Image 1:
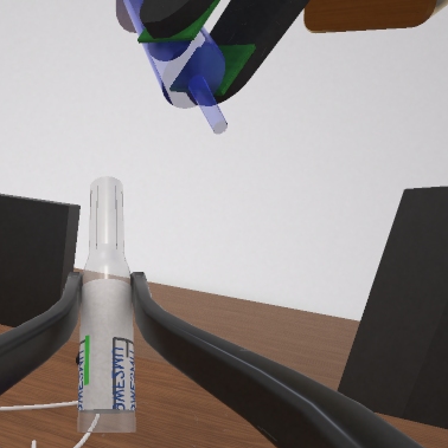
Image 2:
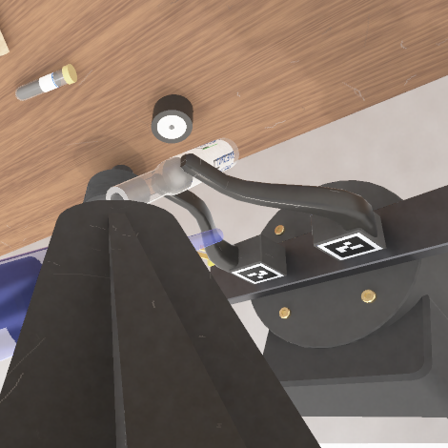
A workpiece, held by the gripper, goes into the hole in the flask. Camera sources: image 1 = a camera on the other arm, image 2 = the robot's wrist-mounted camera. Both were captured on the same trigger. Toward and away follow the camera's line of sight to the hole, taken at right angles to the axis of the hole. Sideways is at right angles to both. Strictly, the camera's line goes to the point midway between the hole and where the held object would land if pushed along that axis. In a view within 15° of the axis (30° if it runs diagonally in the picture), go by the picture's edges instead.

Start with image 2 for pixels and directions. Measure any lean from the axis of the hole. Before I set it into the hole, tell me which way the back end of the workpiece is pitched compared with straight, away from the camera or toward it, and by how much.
Away from the camera by 8°
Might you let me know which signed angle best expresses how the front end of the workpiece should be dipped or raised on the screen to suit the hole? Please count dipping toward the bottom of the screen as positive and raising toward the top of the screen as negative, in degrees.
-10°
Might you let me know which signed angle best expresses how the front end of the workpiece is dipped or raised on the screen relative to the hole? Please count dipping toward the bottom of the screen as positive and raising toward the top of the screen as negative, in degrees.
+10°
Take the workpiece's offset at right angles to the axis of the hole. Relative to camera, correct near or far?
Far
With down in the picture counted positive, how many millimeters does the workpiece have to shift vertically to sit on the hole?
-20.5 mm
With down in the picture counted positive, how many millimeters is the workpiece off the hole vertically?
20.5 mm
